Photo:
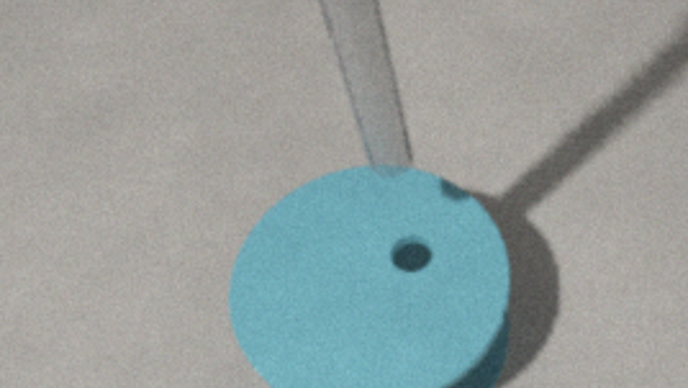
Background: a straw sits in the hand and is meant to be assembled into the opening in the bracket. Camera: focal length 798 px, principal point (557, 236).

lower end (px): (390, 159)
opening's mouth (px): (411, 253)
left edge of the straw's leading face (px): (368, 163)
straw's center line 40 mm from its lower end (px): (356, 29)
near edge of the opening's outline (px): (415, 271)
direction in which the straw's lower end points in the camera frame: [-0.03, 0.48, 0.87]
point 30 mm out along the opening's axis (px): (398, 185)
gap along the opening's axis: 2.99 cm
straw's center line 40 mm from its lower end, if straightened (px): (363, 24)
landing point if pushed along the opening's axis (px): (405, 229)
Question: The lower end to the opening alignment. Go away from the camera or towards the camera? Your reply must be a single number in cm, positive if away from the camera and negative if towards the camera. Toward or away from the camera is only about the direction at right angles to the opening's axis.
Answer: -0.72
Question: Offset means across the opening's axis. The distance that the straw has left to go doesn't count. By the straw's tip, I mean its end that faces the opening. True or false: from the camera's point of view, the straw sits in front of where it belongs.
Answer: False
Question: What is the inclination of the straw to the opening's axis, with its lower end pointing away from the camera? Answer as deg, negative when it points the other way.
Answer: +1
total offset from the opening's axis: 0.72 cm
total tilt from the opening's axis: 2°
